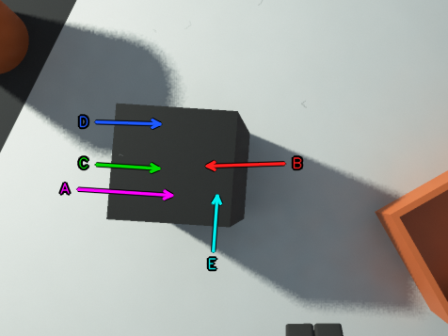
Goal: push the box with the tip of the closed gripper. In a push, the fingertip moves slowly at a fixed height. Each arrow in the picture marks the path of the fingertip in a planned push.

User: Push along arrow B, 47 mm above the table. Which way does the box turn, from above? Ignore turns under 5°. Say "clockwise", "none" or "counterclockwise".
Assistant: none
